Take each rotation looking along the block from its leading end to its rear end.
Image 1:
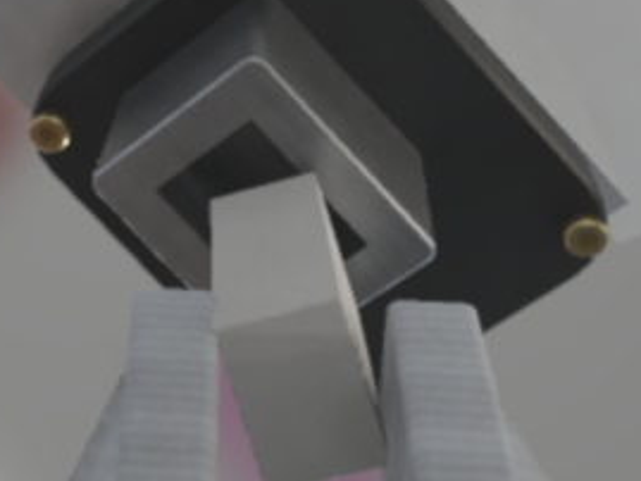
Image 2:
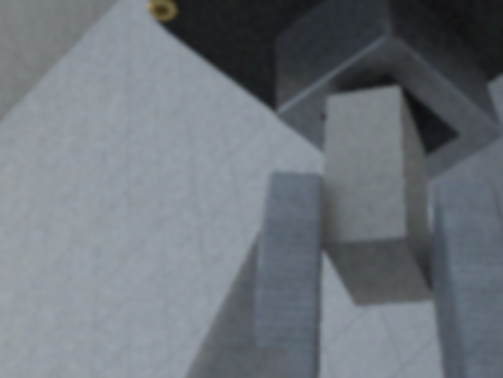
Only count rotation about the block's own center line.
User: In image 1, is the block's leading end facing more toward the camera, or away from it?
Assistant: away
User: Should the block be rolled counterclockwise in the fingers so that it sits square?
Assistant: yes
